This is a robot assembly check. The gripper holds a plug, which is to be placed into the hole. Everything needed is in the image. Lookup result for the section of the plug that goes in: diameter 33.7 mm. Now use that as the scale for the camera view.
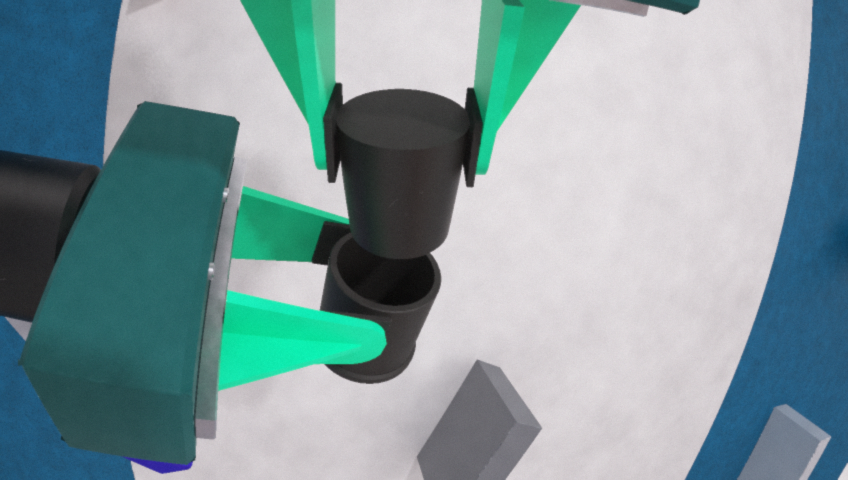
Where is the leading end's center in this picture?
(399, 224)

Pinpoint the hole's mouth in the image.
(386, 266)

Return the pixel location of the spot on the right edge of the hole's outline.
(434, 281)

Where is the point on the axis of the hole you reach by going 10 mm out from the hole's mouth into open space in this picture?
(393, 245)

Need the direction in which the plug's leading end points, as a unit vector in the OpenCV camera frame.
[-0.06, 0.74, 0.67]

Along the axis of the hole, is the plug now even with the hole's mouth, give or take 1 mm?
No

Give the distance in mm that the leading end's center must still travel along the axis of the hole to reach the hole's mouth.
19 mm

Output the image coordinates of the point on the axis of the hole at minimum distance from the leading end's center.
(399, 224)

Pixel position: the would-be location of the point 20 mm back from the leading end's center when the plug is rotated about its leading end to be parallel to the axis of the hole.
(416, 172)

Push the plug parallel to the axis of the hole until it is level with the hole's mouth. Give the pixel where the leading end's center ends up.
(386, 266)

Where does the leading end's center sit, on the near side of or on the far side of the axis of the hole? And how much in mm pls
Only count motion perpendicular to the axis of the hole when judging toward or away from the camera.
0 mm

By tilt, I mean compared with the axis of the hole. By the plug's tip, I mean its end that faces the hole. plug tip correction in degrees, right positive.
-12

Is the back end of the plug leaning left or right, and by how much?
Left, 12°
